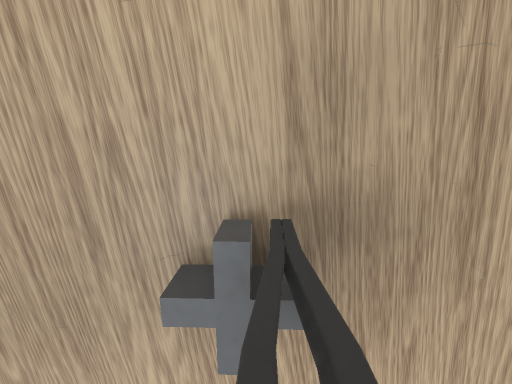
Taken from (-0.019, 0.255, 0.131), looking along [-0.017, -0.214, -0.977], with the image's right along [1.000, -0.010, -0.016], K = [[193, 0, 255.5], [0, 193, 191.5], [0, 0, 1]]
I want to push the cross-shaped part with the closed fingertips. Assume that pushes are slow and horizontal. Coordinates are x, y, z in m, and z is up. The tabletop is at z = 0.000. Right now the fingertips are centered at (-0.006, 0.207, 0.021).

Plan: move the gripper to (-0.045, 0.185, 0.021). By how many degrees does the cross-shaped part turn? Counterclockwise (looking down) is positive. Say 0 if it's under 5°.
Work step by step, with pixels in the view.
The push goes from (280, 230) to (217, 263).
In the view, it goes mostly left.
The center of mass is at (235, 293). Projected to the push's height, it's at (235, 298).
The push's line passes above the center of mass.
Pushing left, above the center of mass, turns it counterclockwise.
Answer: 31
